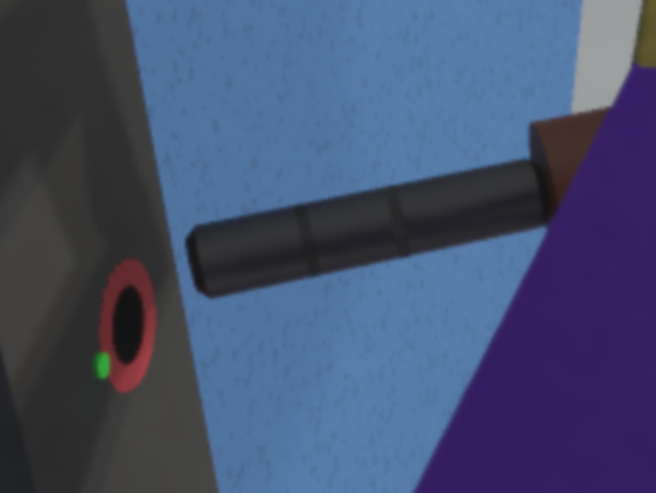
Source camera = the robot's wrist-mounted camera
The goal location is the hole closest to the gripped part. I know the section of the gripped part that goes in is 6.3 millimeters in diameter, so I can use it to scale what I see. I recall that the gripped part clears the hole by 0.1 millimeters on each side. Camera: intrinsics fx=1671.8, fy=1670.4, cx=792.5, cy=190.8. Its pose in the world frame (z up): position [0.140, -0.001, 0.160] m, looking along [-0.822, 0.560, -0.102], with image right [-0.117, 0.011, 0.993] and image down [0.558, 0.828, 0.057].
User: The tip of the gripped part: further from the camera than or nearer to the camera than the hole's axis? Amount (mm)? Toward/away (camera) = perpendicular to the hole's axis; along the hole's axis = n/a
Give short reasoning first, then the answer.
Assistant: Tip at [190, 264], hole at [128, 325]
Gap along the axis ≈ 4.4 mm
Pushed straight in, it lands at [138, 264]
Its miss has a component of 7.6 px further from the camera
Scale that way ≈ 4.98 px/mm
Offset = 7.6 / 4.98 = 1.5 mm
=> Further, 1.5 mm
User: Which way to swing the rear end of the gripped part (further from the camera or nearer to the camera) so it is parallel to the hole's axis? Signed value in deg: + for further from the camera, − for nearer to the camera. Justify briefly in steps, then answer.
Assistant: If it were straight, the gripped part would be seen about 69° from end-on
It's seen about 86° from end-on
Its rear end leans 86 - 69 = 17° further from the camera, so its tip points nearer to the camera
=> -17
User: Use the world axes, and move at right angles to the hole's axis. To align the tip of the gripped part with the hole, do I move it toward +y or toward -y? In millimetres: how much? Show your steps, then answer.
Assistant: Move toward the bottom of the picture ≈ 5.0 mm, along [0.61, 0.79, 0.05]
Move further from the camera ≈ -1.5 mm, along [-0.78, 0.62, -0.08]
y: 5.0 × 0.79 + -1.5 × 0.62 = 3.0 mm
=> +y, 3.0 mm
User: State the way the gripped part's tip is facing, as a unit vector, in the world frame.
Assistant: [0.45, 0.01, -0.89]
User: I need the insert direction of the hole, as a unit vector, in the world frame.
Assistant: [0.09, -0.01, -1.00]
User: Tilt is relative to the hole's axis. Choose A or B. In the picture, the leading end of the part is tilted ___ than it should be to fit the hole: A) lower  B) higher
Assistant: A
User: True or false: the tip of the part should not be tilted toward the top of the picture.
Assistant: False
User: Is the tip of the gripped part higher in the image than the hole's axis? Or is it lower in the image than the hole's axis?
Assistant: Higher
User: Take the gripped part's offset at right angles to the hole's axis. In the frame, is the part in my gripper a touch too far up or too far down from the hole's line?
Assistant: up
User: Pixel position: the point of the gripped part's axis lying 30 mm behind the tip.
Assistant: [545, 190]
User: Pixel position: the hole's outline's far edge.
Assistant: [144, 324]
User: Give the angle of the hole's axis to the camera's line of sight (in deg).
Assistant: 67°
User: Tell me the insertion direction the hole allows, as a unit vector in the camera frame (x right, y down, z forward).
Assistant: [-1.00, -0.01, 0.02]
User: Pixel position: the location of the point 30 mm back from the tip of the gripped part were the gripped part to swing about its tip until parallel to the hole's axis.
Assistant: [551, 270]
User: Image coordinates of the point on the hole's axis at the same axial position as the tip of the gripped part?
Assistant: [181, 325]
